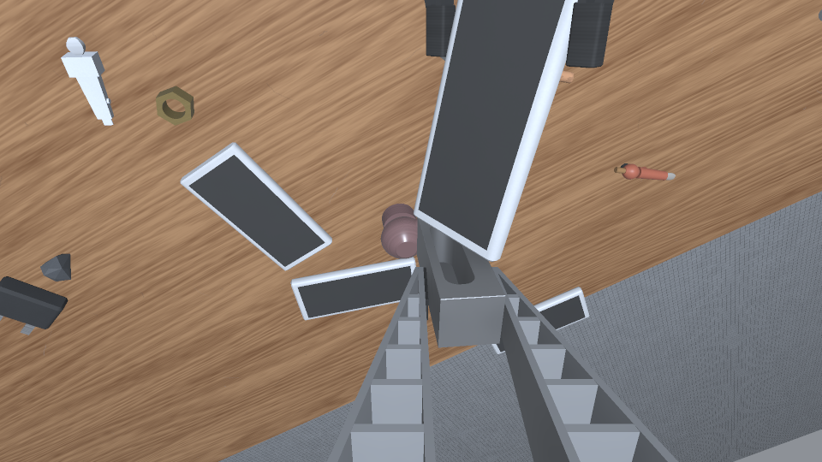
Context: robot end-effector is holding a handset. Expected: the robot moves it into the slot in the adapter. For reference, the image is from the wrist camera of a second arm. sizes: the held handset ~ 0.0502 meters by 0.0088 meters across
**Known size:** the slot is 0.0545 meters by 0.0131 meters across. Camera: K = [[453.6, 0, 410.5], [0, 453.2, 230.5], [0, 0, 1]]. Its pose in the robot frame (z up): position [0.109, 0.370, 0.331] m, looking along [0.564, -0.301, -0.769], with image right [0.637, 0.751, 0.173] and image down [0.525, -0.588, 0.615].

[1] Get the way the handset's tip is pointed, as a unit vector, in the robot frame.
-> [0.61, -0.78, 0.12]
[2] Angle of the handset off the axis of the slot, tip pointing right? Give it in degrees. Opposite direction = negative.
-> -10.0
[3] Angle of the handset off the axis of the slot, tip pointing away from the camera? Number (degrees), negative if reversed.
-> 0.3
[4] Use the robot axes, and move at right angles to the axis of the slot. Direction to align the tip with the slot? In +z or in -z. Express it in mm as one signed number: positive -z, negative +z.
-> -4.3
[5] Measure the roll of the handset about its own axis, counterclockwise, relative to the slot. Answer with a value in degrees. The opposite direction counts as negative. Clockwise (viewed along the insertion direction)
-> 40.1
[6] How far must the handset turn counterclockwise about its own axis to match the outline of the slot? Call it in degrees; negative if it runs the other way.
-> -40.1
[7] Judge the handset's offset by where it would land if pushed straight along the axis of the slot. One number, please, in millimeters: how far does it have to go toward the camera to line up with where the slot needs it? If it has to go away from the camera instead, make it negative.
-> +5.0 mm
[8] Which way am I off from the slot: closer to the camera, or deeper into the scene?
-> Deeper into the scene.
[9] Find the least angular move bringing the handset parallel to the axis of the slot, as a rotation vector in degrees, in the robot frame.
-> [-3, -1, 9]
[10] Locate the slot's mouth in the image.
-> (450, 250)
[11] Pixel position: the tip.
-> (454, 235)
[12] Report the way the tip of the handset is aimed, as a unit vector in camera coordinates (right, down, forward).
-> [-0.18, 0.86, 0.48]
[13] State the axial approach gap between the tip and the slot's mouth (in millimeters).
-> 5.3 mm
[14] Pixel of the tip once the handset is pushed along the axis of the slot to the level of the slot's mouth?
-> (453, 245)
